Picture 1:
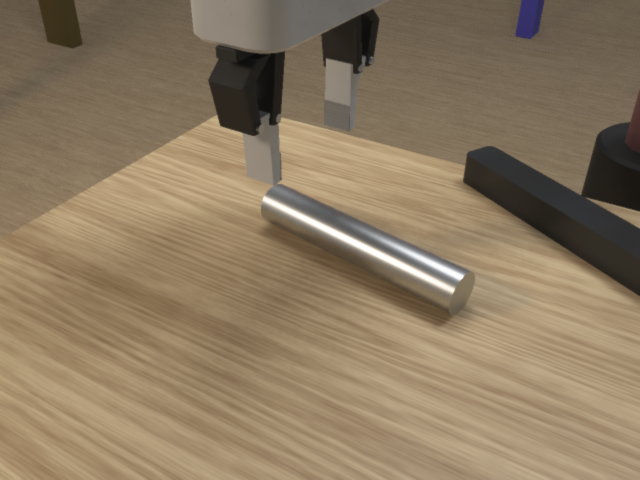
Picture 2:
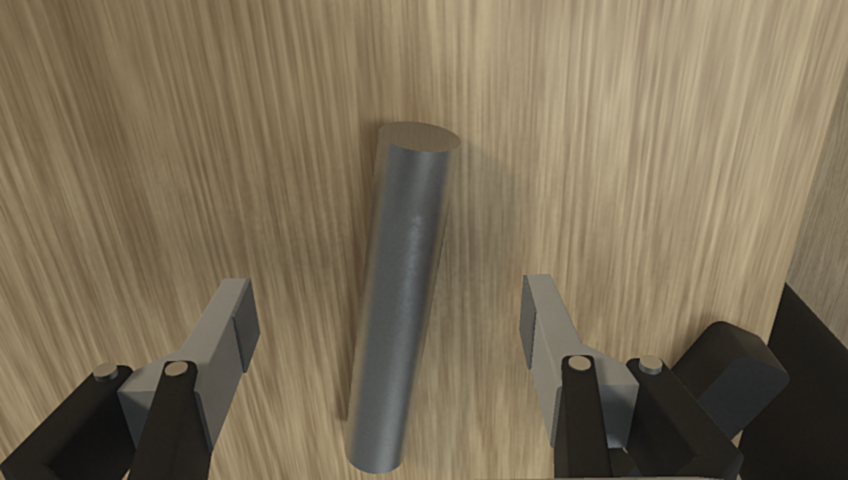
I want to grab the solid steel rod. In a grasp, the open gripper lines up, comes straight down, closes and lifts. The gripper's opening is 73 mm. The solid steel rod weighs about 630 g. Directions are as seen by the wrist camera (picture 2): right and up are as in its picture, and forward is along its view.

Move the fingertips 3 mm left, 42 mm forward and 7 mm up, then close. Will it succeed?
No.
